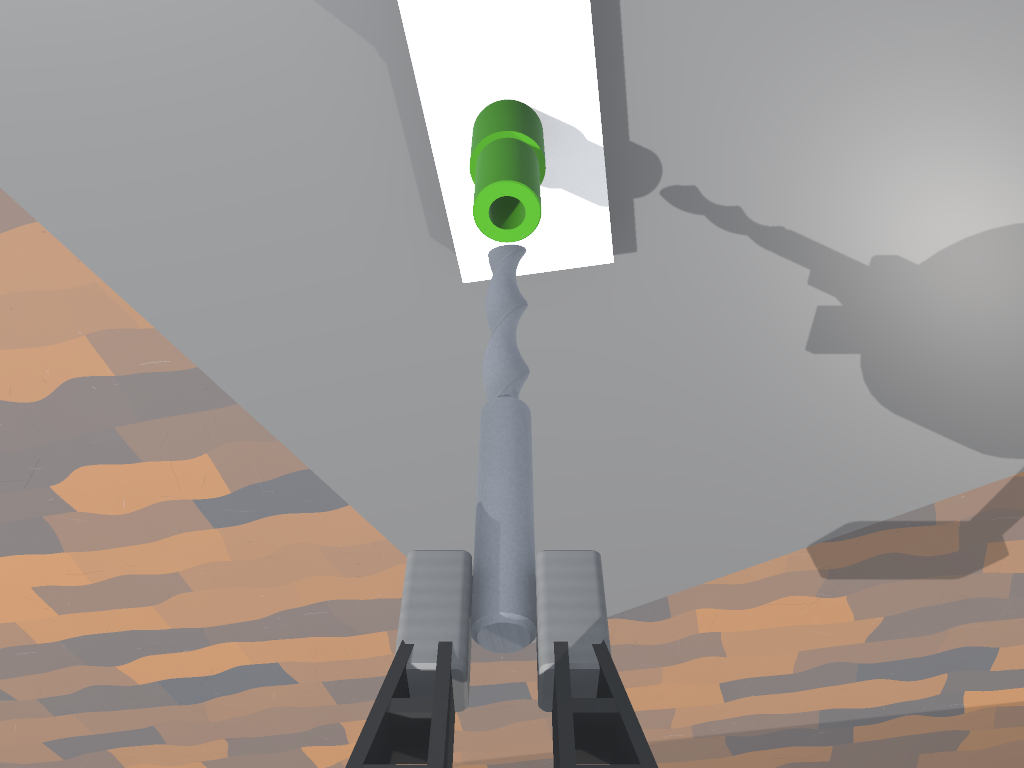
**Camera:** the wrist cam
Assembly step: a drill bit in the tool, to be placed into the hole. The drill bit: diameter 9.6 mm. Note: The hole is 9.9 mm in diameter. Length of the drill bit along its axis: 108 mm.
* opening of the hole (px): (507, 213)
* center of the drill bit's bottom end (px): (507, 252)
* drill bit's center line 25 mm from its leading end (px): (506, 309)
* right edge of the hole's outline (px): (525, 213)
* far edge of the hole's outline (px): (507, 229)
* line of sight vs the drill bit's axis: 30 degrees
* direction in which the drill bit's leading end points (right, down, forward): [0.00, -0.63, 0.77]
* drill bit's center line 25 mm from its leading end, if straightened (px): (506, 309)
